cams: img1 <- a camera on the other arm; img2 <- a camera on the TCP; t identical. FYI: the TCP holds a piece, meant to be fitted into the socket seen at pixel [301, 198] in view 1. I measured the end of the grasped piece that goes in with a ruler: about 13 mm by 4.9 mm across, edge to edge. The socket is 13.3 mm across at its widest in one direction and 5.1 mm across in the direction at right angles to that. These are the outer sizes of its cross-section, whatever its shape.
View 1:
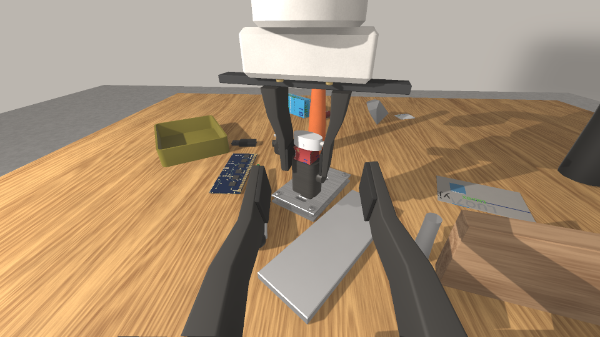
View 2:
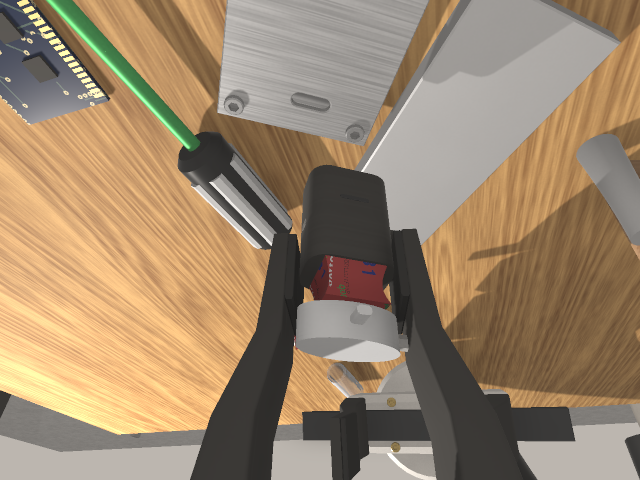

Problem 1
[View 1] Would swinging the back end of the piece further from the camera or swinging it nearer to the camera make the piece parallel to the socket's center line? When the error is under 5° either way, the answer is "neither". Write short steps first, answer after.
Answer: Tip at (306, 196)
50 mm back along its center line: (307, 149)
If it were straight, that would be at (307, 149)
The difference has a component of 0.0 px further from the camera
At about 0.55 px/mm, that's 0.0 / 0.55 = 0.0 mm
Its back end leans asin(0.0 / 50) = 0° that way
Answer: neither

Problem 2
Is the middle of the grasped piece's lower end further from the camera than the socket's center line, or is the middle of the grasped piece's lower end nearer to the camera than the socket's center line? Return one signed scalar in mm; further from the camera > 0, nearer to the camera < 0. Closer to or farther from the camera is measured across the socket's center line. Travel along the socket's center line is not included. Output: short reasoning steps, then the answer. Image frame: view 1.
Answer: View 1: tip at (306, 196), socket at (301, 198)
View 2: tip at (342, 173), socket at (311, 103)
Let g be the gap along the axis, d the offset away from view 1's camera, and s the offset to the right in view 1
s ≈ 5.5 mm
In view 1 it looks 2.2 mm out along the axis: 0.77 g + 0.63 d - 0.01 s = 2.2
In view 2 it looks 22.0 mm out along the axis: 0.56 g - 0.77 d - 0.31 s = 22.0
Solving: g = 17.6 mm, d = -18.0 mm
Answer: -18.0

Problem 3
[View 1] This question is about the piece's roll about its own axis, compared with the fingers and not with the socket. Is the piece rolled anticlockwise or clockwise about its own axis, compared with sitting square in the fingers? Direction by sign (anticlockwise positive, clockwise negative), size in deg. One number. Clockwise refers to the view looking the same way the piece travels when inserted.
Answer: -20
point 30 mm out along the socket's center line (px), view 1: (301, 174)
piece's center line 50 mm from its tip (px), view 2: (347, 303)
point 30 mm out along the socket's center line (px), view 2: (308, 163)
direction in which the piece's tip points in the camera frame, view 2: [0.01, -0.79, 0.61]
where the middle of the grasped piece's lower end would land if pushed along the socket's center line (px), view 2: (341, 139)
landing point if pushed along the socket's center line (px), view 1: (306, 210)
